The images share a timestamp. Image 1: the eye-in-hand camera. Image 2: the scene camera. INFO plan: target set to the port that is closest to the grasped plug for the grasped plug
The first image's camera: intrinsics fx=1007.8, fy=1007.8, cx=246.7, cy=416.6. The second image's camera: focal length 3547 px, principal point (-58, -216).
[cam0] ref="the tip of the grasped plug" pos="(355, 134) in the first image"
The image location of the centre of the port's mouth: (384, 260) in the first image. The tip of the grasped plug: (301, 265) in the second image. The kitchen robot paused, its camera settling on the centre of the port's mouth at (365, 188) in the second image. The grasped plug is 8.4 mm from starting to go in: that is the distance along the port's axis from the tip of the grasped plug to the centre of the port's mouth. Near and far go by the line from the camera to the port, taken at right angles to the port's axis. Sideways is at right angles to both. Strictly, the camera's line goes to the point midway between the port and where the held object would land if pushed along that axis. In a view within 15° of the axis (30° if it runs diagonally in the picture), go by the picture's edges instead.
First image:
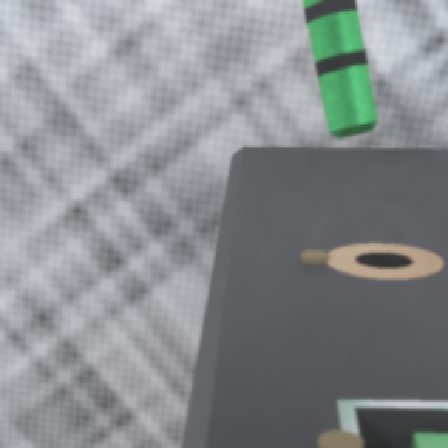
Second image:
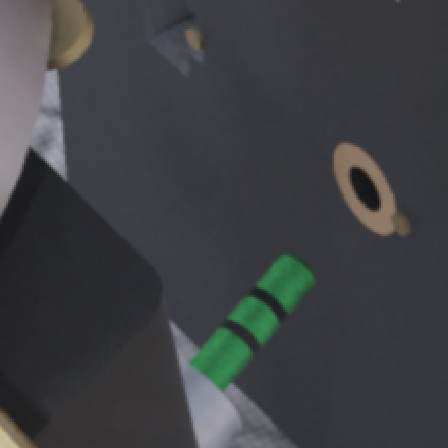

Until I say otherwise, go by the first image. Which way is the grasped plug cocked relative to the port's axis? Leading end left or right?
right
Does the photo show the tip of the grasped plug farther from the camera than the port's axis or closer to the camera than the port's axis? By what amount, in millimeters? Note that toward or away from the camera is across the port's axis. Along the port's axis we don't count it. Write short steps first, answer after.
The first image: leading end at (355, 134), port at (384, 260)
The second image: leading end at (301, 265), port at (365, 188)
Let g be the gap along the axis, d the offset away from the first image's camera, and s the offset to the right in the first image
s ≈ -2.5 mm
In the first image it looks 8.4 mm out along the axis: 0.96 g + 0.29 d + 0.01 s = 8.4
In the second image it looks 2.9 mm across the axis (down is positive): 0.54 d - 0.84 s = 2.9
Solving: g = 8.3 mm, d = 1.5 mm
So: farther, 1.5 mm
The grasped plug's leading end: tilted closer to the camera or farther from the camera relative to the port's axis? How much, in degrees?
closer, 13 deg
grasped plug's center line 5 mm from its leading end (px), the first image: (340, 60)
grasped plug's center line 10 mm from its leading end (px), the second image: (225, 355)
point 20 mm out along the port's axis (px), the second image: (166, 297)
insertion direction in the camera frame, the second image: [0.84, -0.39, 0.38]
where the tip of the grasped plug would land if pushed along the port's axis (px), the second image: (383, 219)
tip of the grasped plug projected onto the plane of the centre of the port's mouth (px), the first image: (348, 253)
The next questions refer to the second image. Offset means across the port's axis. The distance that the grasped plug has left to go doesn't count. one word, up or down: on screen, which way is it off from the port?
down
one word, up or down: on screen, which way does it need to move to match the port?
up
